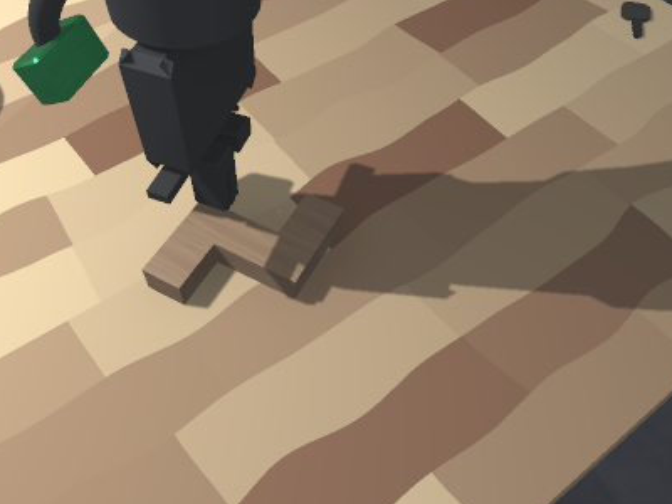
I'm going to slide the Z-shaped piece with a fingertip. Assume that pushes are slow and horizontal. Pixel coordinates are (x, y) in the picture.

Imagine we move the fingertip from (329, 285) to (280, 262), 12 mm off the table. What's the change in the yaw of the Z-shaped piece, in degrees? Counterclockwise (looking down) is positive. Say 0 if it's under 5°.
0
